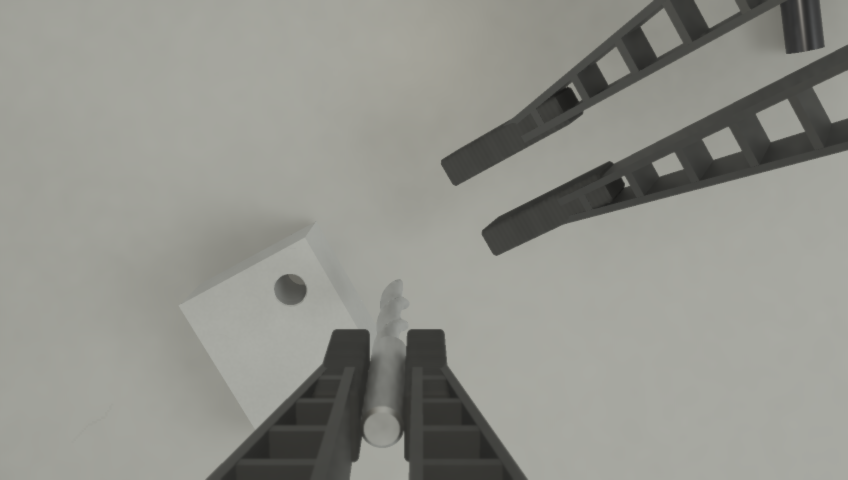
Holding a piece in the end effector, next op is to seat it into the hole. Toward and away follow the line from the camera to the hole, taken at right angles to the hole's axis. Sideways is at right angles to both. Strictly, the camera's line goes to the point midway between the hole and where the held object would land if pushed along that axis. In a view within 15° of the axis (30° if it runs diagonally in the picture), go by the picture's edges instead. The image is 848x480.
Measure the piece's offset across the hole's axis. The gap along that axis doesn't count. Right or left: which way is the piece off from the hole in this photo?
It's off to the right.

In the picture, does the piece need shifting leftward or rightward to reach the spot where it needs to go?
It needs shifting leftward.

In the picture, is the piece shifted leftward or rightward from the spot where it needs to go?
It's shifted rightward.
